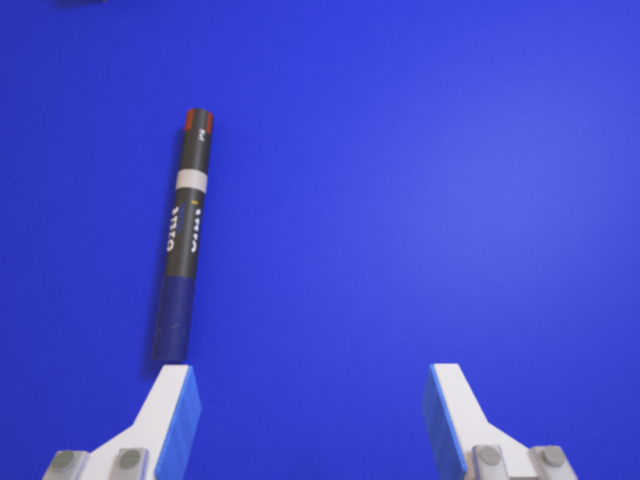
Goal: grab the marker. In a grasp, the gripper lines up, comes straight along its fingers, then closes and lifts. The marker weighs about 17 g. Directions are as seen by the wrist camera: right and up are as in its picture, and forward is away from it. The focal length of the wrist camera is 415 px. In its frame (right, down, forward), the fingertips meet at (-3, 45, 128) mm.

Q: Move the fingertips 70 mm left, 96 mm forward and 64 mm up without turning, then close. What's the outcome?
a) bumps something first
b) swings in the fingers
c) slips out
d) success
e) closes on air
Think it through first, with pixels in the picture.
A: Open fingertips: (120, 204) and (251, 204)
Their height above the table: 13 mm
Way in: clear.
The fingers overlap it by 16 mm from their tips.
Width at the pads: 15 mm
Once gripped, the pads press on it head-on.
Weight: about 17 g
Center of mass: (186, 226)
The pads can hold that.
Answer: d

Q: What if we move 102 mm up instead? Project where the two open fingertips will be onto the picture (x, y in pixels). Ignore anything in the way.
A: (197, 54) and (424, 56)

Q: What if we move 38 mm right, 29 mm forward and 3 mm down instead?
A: (320, 368) and (505, 367)
